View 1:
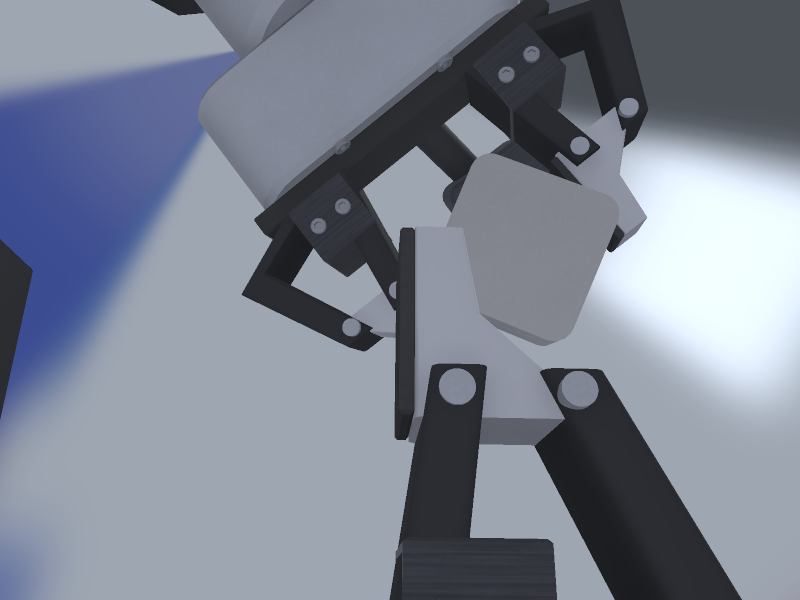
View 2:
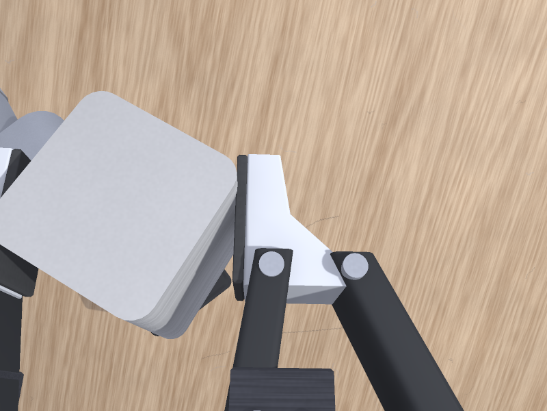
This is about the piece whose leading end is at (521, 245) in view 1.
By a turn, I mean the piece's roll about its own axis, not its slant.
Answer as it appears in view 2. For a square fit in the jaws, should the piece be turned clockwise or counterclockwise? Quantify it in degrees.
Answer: Counterclockwise, 29°
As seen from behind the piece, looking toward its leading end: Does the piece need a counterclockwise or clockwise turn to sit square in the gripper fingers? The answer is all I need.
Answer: Counterclockwise
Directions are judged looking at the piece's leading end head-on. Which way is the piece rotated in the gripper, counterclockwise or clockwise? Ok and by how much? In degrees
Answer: Counterclockwise, 29°
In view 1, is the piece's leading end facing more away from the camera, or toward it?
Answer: Toward
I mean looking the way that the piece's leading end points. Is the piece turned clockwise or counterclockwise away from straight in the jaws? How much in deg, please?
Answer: Clockwise, 29°
